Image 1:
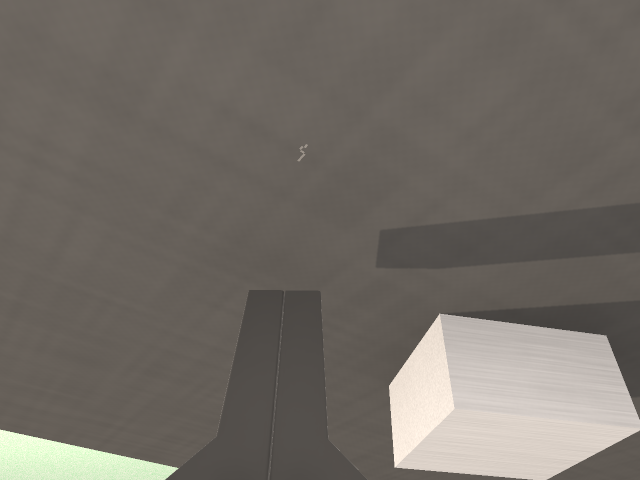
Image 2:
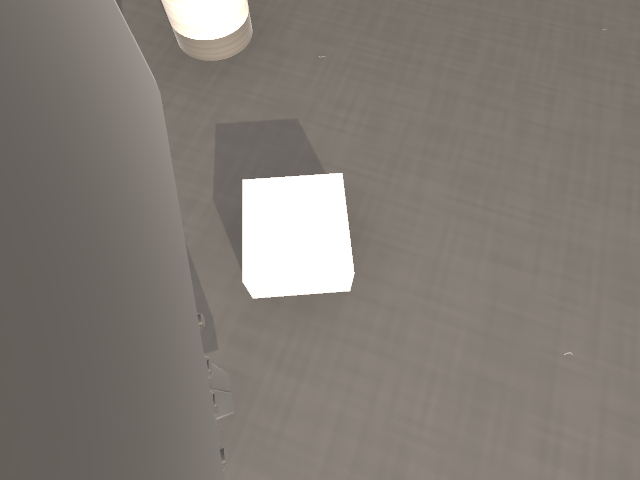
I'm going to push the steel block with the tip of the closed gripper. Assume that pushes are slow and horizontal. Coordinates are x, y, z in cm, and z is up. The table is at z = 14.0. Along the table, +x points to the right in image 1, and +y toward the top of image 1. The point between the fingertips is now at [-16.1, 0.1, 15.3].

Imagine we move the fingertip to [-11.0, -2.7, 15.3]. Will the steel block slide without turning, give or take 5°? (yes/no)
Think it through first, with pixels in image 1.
The push goes from [286, 308] to [488, 370].
In image 1, it goes mostly right.
The center of mass is at [496, 404].
The push's line passes above the center of mass.
Pushing right, above the center of mass, turns it clockwise.
Answer: no
